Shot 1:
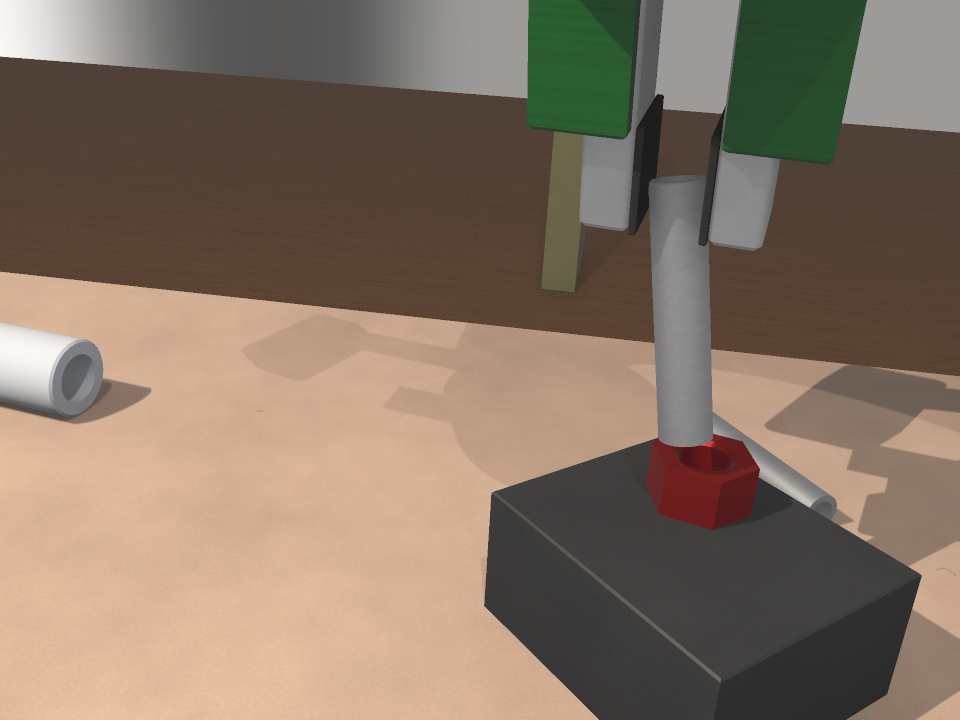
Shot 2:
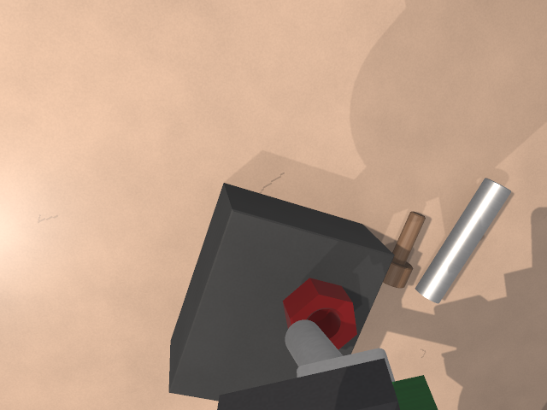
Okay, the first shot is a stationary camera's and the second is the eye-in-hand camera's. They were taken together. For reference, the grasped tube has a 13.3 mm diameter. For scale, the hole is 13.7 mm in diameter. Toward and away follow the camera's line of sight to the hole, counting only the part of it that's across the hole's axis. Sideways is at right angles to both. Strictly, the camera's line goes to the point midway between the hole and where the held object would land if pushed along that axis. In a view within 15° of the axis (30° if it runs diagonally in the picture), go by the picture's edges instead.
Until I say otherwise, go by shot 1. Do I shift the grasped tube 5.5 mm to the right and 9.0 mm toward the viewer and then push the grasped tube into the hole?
No. That move goes the wrong way. Swing the grasped tube's tail end 10° to the right and 6° toward the viewer, pivoting on its leading end. Shift the grasped tube 5.5 mm to the right and 9.0 mm away from the viewer. Then push it straight in.
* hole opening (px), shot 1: [705, 454]
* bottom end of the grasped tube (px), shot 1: [685, 436]
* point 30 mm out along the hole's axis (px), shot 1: [722, 348]
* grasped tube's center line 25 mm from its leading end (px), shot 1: [682, 340]
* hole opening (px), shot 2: [324, 326]
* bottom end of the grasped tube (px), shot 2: [303, 337]
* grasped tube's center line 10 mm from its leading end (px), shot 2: [311, 349]
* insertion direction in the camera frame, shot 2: [-0.18, -0.30, 0.94]
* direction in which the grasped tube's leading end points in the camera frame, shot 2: [-0.21, -0.11, 0.97]
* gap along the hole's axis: 8.9 mm
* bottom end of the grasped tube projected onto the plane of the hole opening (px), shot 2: [297, 324]
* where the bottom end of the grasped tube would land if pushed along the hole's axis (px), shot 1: [680, 467]
